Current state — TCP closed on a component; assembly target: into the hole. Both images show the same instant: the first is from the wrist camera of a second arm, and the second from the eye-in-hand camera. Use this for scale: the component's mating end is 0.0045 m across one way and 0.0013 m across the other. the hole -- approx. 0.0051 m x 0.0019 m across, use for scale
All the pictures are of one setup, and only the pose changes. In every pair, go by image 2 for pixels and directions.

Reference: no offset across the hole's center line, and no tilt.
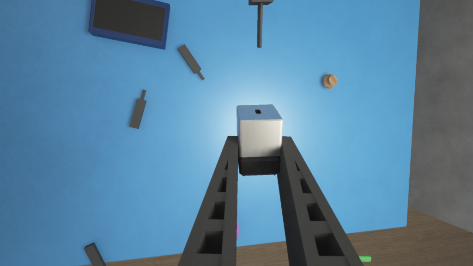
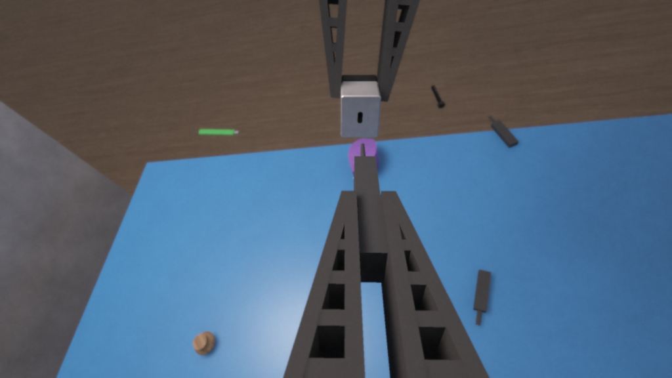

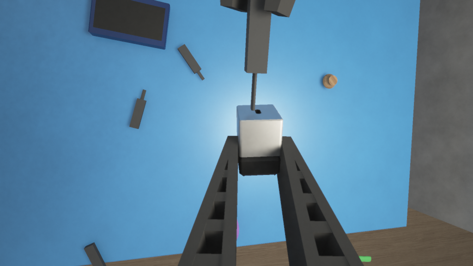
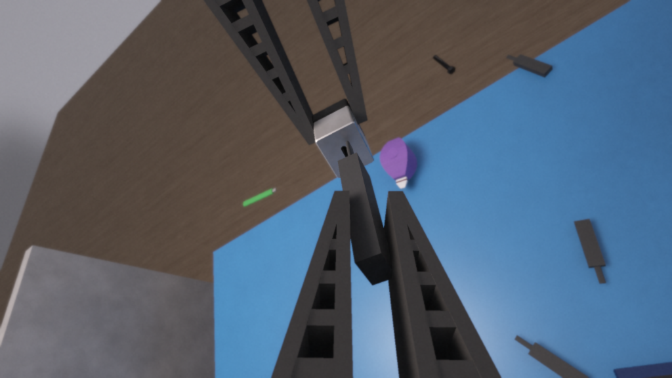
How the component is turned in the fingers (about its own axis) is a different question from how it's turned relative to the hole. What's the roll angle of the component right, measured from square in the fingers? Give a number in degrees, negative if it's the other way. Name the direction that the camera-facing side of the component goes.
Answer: -25

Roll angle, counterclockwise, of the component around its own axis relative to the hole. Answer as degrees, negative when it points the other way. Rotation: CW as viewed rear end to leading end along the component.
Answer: 0

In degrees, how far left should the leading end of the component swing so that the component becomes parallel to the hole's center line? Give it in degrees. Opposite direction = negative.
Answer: +2
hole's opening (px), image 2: [345, 151]
